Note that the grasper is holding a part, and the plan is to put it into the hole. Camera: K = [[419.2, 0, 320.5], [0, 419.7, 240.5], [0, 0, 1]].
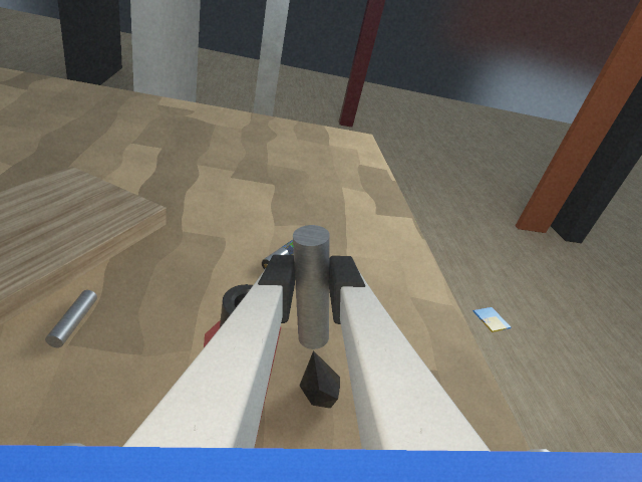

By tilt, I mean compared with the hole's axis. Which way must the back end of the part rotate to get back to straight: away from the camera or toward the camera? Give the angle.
Away from the camera, 2.2°
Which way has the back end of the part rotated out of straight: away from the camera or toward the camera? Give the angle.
Toward the camera, 2.2°
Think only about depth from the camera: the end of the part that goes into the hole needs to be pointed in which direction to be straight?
Toward the camera
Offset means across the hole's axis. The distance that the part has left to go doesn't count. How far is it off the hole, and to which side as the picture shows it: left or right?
30 mm to the right
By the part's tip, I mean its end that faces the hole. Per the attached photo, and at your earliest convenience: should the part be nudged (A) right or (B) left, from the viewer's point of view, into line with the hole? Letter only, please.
B
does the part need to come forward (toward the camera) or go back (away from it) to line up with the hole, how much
back, 21 mm
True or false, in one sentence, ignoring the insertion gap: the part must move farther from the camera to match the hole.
True, it must move farther from the camera.
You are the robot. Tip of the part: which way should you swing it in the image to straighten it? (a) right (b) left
b
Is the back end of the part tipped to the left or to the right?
left
